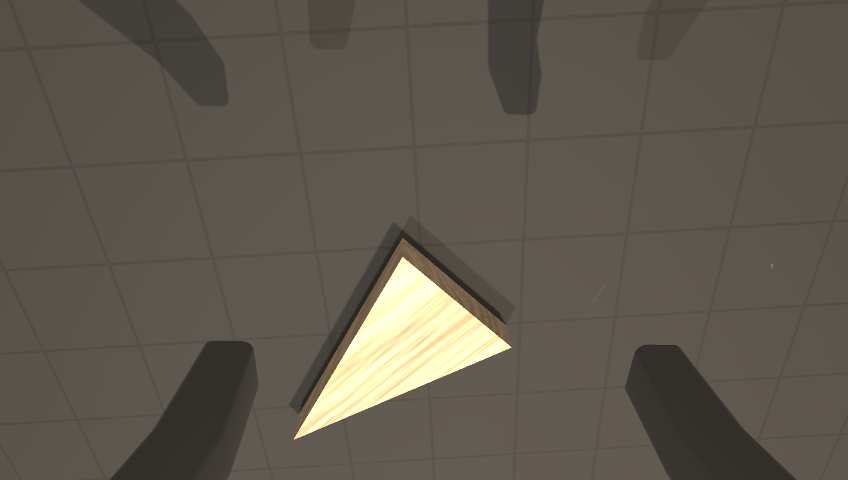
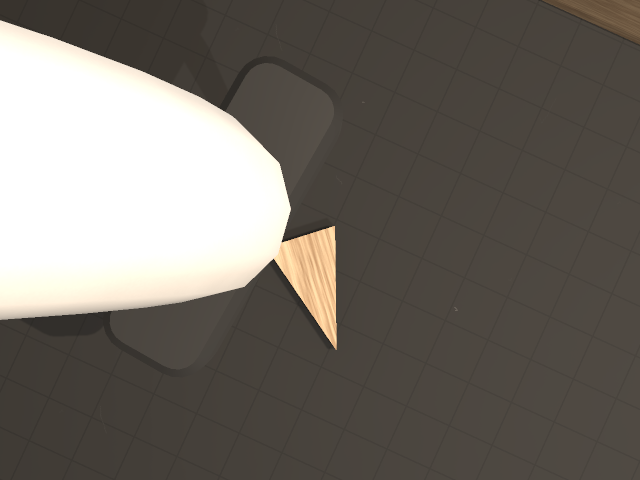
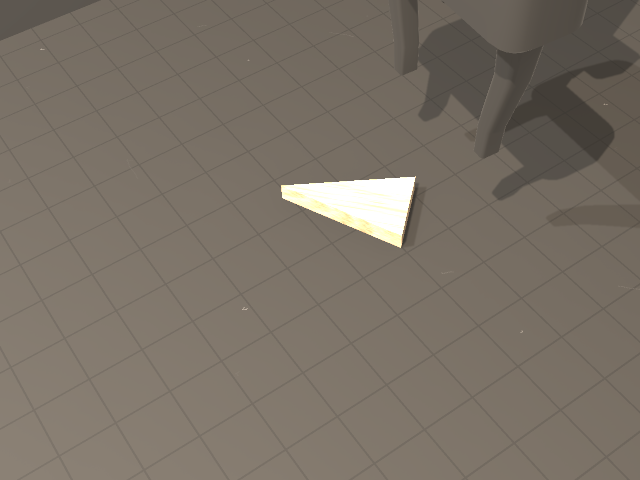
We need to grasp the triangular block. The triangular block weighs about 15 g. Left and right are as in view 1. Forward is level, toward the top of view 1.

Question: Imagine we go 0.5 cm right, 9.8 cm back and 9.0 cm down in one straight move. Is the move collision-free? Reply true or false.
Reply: false
